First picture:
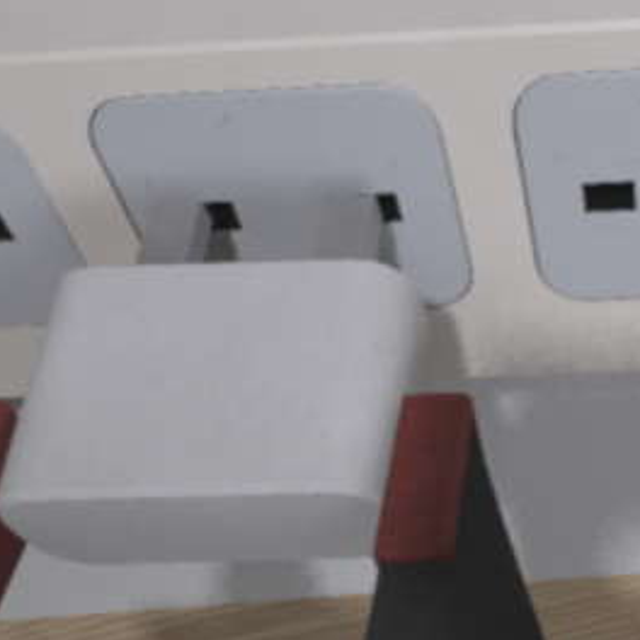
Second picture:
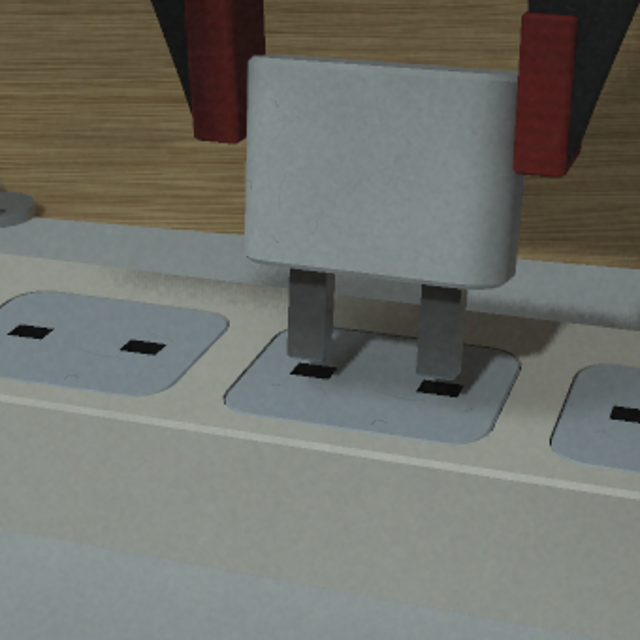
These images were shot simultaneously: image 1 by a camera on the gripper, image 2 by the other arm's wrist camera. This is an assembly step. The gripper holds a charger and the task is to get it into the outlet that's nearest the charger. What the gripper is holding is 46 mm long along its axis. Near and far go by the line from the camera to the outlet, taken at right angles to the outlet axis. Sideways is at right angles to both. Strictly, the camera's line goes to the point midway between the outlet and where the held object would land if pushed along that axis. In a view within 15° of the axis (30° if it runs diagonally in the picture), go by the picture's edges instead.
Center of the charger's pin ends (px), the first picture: [268, 205]
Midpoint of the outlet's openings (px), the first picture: [292, 212]
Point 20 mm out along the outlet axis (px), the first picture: [259, 312]
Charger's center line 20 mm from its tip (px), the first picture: [244, 333]
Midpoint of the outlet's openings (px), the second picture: [376, 379]
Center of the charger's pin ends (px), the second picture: [372, 366]
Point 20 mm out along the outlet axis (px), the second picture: [376, 266]
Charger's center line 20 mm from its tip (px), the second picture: [379, 242]
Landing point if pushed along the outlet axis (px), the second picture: [372, 392]
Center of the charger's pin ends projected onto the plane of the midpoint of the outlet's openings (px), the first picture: [275, 184]
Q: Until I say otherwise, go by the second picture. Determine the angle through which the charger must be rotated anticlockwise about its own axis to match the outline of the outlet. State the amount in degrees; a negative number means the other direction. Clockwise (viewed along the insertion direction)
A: 1.9
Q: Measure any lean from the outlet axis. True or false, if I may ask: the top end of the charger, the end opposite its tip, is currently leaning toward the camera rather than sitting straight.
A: False
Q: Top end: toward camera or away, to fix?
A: toward
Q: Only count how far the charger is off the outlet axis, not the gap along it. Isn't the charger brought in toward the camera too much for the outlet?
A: Yes
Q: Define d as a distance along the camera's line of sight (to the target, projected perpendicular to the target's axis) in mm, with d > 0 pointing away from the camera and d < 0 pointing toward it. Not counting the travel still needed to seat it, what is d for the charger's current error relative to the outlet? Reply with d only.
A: -4.6
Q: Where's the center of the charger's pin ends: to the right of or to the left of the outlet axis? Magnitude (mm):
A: Left, 0.5 mm
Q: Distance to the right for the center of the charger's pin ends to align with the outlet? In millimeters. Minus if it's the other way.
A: 0.5
